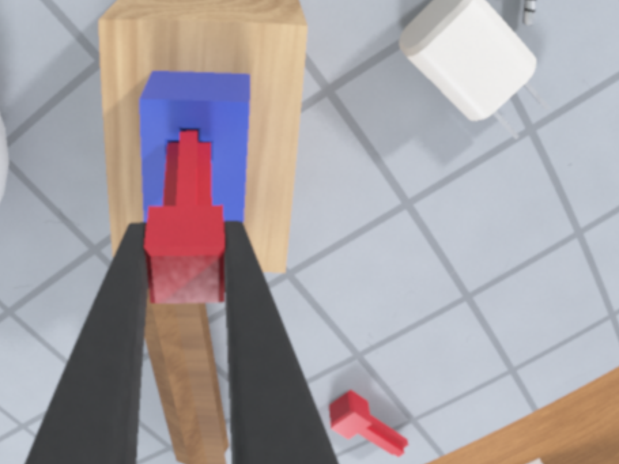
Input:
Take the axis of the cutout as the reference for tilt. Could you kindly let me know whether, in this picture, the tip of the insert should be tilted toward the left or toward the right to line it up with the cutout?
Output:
The tip should be tilted toward the right.
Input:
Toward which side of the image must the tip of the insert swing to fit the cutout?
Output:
Right
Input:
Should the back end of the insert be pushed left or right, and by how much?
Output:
Left, 5°
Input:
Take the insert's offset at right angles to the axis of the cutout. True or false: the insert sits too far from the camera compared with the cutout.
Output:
False
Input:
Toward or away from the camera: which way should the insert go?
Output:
Away from the camera
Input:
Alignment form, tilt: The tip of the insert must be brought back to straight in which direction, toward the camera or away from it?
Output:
The tip must be brought back 7° away from the camera.
